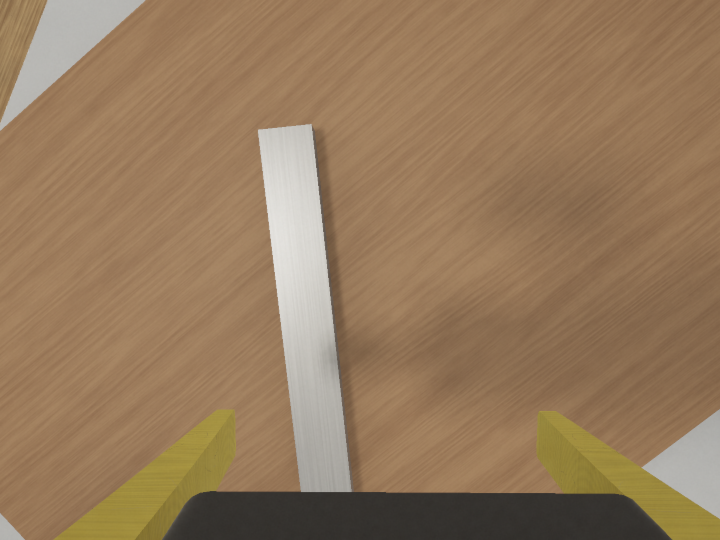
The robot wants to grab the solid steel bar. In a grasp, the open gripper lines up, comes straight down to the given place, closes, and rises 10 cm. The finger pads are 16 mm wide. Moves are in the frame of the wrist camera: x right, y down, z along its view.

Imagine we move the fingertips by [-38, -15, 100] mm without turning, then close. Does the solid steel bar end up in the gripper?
Yes

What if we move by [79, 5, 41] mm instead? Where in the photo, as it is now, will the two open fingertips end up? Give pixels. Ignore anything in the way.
[454, 408] and [692, 409]

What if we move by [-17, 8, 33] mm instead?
[213, 422] and [461, 423]
